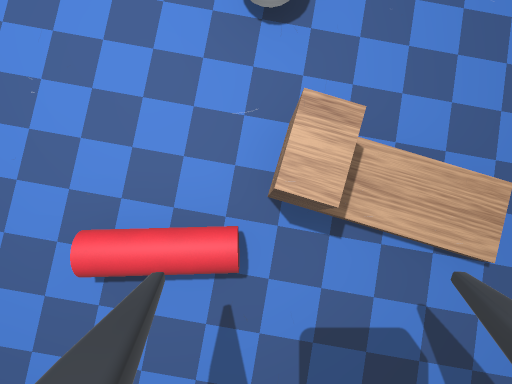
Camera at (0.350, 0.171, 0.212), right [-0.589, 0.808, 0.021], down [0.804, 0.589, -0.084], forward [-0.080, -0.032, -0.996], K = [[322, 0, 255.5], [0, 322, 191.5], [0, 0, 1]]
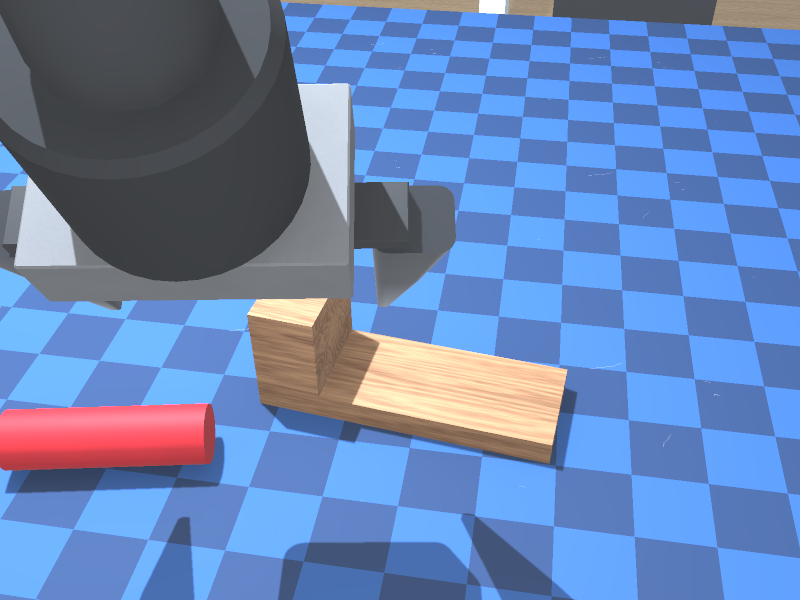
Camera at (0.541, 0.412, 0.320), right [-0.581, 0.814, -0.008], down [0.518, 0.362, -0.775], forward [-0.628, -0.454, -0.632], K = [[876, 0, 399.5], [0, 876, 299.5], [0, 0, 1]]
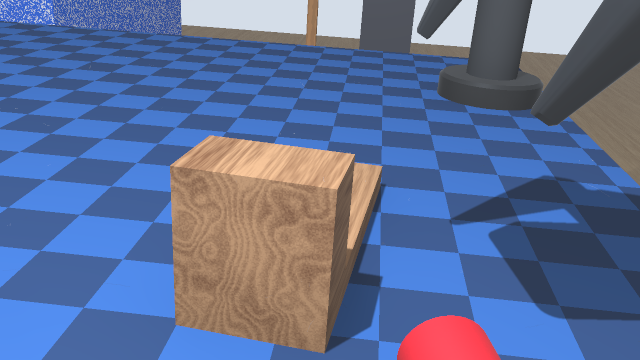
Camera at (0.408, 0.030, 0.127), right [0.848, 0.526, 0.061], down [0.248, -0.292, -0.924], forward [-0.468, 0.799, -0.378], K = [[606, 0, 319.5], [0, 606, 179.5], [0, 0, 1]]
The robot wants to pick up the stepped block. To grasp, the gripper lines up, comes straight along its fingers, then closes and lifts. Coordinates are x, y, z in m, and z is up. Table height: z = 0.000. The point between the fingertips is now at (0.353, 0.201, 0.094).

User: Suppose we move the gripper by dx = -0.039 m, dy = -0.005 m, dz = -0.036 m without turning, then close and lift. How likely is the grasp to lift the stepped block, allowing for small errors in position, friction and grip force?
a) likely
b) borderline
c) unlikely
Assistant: b
